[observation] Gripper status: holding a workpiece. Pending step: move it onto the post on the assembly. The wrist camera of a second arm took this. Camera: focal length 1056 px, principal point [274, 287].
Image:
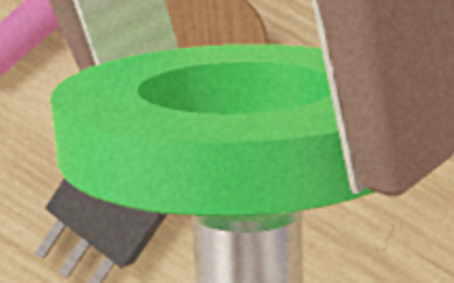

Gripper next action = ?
It's lined up and straight, so slide it straight on.
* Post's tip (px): [247, 203]
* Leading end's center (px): [239, 151]
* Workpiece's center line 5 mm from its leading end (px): [237, 96]
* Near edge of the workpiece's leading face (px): [240, 217]
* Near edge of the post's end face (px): [247, 221]
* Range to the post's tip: 9.9 cm
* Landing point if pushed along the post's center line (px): [241, 210]
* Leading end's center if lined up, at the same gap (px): [245, 144]
